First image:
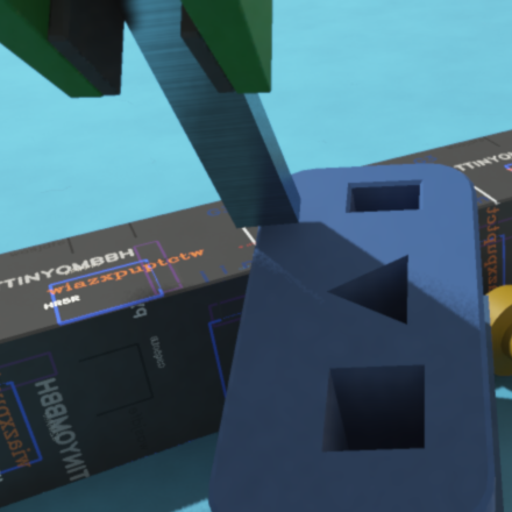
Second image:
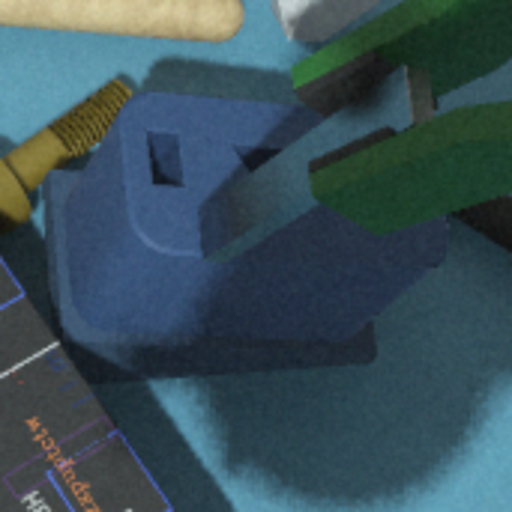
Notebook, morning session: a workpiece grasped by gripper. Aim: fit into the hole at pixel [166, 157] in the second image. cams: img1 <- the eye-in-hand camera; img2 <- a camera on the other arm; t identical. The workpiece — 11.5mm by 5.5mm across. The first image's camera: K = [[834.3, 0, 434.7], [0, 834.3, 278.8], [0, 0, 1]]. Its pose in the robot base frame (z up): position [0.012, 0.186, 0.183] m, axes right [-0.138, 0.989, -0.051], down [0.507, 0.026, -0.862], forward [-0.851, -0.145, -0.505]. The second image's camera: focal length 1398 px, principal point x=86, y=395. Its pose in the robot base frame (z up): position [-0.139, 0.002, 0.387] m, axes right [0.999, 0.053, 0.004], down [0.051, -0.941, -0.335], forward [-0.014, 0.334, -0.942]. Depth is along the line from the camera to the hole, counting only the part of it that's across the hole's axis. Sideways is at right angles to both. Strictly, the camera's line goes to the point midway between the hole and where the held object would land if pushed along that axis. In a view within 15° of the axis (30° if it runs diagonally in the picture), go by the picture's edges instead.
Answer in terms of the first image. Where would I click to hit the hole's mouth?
x=384, y=195
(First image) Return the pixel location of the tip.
x=269, y=214
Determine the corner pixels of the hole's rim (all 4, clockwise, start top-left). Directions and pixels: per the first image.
x=351, y=185, x=419, y=182, x=419, y=207, x=349, y=210
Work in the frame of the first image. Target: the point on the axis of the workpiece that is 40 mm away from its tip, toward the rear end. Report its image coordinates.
x=189, y=45
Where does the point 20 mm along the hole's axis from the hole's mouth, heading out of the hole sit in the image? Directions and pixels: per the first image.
x=373, y=108
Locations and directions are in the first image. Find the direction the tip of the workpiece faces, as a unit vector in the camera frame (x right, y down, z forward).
[0.11, 0.53, 0.84]
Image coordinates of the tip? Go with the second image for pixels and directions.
x=210, y=237
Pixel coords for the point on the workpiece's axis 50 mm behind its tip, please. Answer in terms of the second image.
x=358, y=138
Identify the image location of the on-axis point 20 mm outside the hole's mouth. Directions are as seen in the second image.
x=200, y=109
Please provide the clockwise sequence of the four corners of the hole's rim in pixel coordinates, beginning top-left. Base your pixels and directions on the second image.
x=148, y=129, x=178, y=132, x=184, y=184, x=154, y=182
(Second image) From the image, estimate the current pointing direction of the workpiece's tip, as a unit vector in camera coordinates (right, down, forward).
[-0.46, 0.27, 0.84]
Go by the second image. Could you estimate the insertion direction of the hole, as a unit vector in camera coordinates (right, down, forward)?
[-0.30, 0.34, 0.89]
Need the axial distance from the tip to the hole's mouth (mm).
2.8 mm
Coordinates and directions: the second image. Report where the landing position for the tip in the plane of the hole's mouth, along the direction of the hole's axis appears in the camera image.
x=205, y=243
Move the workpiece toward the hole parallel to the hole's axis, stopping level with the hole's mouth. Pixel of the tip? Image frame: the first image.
x=272, y=225
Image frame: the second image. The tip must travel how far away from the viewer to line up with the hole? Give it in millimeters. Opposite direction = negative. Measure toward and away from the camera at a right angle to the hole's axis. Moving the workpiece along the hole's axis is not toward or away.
11.8
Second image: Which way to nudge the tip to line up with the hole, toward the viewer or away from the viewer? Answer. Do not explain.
away
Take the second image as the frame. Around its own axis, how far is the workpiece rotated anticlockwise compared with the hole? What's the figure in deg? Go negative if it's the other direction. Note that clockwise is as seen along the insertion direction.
0
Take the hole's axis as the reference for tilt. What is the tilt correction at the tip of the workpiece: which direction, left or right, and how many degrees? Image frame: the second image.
Right, 10°
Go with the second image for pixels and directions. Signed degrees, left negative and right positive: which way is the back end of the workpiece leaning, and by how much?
+10°
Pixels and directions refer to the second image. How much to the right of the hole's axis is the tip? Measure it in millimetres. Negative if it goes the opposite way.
18.1
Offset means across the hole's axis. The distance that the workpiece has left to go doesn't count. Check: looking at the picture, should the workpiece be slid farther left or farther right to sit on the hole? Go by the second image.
Farther left
